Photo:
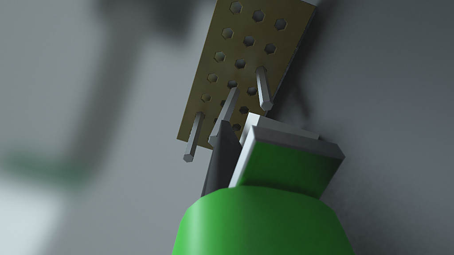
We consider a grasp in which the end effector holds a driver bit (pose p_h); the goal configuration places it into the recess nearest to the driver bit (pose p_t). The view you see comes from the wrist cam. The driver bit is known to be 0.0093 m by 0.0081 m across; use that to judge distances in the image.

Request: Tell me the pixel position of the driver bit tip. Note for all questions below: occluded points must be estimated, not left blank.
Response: (235, 91)
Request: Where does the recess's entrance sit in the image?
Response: (232, 85)
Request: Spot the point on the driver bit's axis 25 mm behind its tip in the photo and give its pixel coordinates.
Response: (230, 103)
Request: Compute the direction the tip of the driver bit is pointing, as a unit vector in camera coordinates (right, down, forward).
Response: [0.20, -0.50, 0.84]
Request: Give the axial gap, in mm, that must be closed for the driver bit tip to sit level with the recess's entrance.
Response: Unclear at this size: roughly 16 to 43 mm. A closer look would help.
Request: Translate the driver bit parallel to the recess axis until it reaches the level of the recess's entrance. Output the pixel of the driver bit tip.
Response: (236, 83)
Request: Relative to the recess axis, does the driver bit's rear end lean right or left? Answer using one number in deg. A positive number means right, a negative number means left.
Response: -8
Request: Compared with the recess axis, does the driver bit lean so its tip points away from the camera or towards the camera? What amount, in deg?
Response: 0°
